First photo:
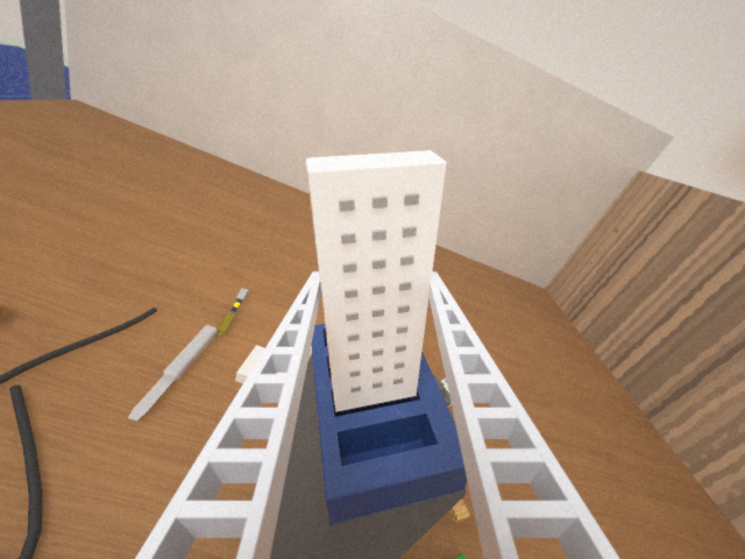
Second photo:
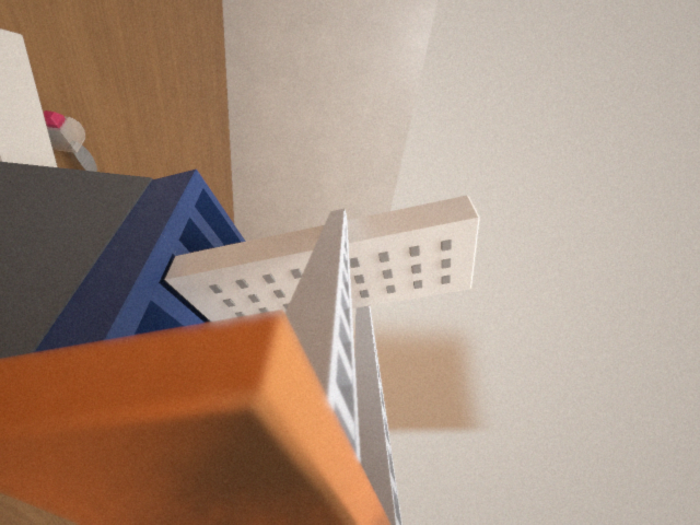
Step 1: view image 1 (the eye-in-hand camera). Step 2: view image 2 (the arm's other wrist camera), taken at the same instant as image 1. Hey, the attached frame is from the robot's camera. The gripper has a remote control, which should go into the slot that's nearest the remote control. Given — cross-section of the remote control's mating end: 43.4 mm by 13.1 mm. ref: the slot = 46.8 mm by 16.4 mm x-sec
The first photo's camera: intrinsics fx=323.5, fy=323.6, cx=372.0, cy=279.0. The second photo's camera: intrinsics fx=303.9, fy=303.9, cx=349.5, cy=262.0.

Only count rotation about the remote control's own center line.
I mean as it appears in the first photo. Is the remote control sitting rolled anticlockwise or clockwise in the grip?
Anticlockwise

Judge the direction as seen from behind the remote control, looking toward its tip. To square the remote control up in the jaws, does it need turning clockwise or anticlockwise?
Clockwise

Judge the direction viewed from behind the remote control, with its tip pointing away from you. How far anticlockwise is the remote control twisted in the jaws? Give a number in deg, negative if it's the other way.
+12.6
